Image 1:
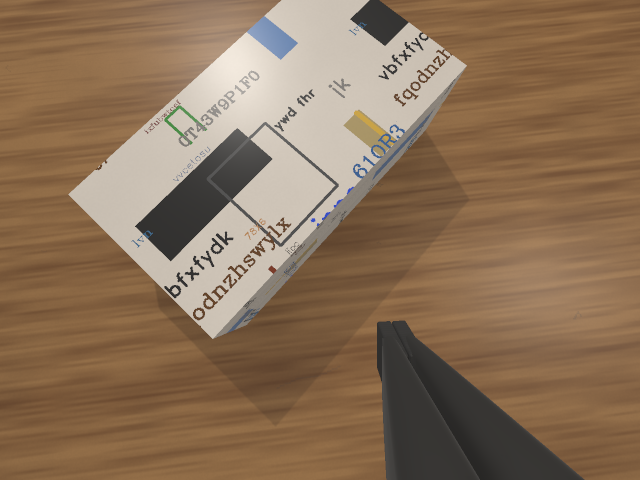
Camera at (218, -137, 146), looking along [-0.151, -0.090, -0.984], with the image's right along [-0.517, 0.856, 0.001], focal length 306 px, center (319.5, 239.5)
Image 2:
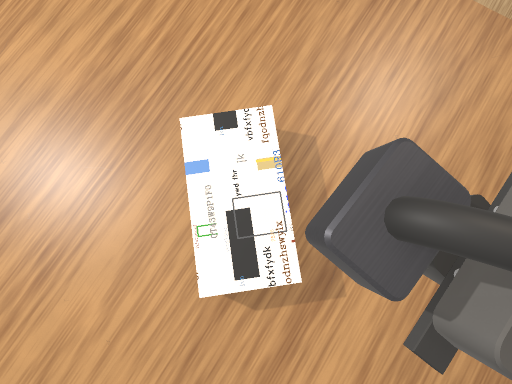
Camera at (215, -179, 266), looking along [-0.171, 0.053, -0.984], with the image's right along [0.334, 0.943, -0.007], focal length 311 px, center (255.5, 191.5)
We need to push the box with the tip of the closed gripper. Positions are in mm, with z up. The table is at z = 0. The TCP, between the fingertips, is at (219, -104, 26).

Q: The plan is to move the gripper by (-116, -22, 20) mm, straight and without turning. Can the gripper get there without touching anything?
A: Yes.

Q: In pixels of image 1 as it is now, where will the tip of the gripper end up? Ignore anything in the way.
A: (501, 42)
